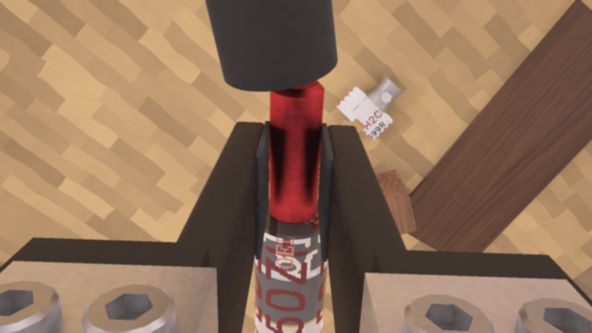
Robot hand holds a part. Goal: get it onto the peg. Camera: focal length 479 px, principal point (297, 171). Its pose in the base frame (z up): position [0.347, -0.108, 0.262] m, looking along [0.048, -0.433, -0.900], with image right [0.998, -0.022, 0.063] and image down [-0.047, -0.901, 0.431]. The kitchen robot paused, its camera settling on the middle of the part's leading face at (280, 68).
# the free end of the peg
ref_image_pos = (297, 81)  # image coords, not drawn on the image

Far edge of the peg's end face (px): (297, 74)
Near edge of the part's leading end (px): (279, 91)
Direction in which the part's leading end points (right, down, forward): [0.14, 0.83, 0.53]
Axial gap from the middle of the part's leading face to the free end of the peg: 0.33 cm
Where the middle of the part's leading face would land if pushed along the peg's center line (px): (280, 83)
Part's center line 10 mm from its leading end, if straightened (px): (281, 18)
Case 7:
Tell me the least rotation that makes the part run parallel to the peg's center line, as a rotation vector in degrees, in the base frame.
[-2, 1, -10]
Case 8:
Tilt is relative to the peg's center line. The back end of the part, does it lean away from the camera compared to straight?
No
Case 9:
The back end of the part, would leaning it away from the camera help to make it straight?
Yes
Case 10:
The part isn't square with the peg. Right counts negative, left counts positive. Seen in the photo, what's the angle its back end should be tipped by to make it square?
-10.1°
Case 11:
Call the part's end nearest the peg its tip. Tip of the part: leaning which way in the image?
Right
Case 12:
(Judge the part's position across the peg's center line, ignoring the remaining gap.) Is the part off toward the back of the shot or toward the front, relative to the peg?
Toward the front
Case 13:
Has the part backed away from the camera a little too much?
No
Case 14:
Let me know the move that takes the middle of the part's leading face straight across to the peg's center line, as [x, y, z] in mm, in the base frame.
[3.7, -0.1, -1.5]
